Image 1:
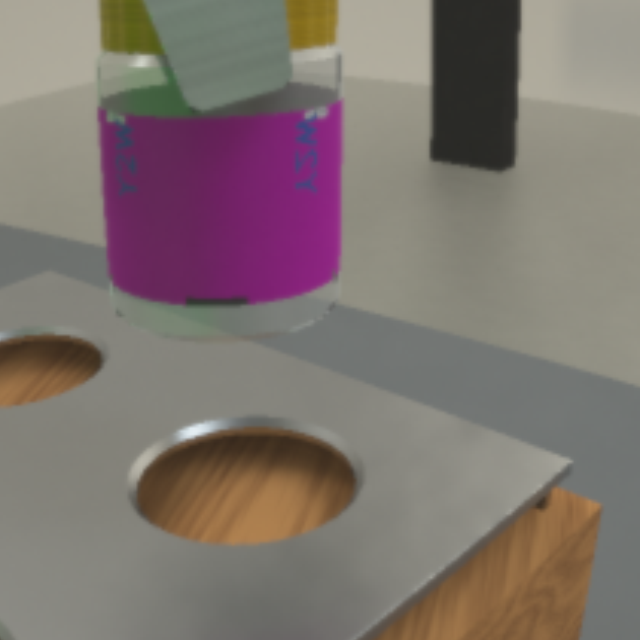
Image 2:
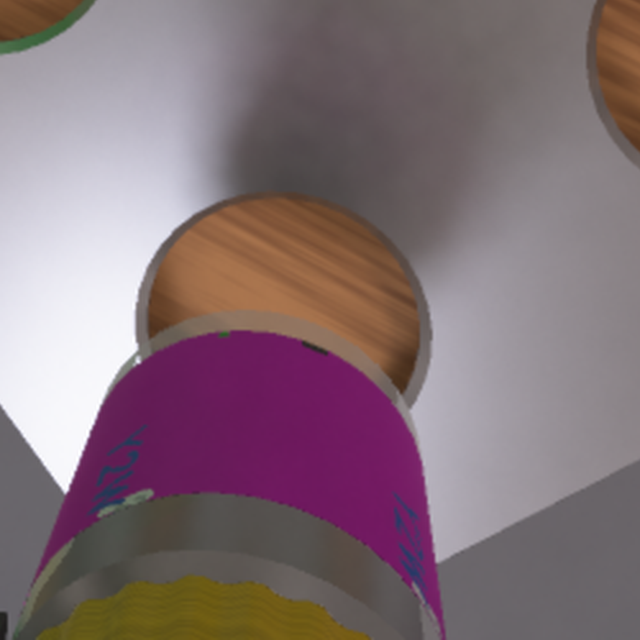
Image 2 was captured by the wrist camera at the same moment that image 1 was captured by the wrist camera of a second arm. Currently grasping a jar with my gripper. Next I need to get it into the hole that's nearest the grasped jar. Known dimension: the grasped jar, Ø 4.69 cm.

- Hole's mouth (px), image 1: (245, 474)
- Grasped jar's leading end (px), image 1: (225, 302)
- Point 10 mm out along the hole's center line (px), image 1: (242, 435)
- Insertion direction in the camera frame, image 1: [0.02, 0.86, 0.52]
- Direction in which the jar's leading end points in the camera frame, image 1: [-0.01, 0.87, 0.50]
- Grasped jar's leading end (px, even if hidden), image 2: (255, 453)
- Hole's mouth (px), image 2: (280, 333)
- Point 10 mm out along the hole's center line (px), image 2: (276, 359)
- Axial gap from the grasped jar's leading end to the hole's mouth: 42.5 mm
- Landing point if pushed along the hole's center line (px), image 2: (275, 324)
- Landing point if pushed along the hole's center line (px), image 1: (238, 477)
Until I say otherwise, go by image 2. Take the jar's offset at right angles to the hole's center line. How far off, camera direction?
1.7 mm too close to the camera.
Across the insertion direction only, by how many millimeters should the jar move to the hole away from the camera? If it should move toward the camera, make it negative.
+1.7 mm
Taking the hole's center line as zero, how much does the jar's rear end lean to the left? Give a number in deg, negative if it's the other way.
-1.2
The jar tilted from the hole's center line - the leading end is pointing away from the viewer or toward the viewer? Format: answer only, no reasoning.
Toward
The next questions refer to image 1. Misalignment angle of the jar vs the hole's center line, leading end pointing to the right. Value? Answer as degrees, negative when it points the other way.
-1.9
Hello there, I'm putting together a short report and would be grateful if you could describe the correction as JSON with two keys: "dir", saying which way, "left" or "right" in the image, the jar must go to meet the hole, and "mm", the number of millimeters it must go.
{"dir": "right", "mm": 1.7}
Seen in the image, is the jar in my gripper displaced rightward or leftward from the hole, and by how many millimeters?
Leftward, 1.7 mm
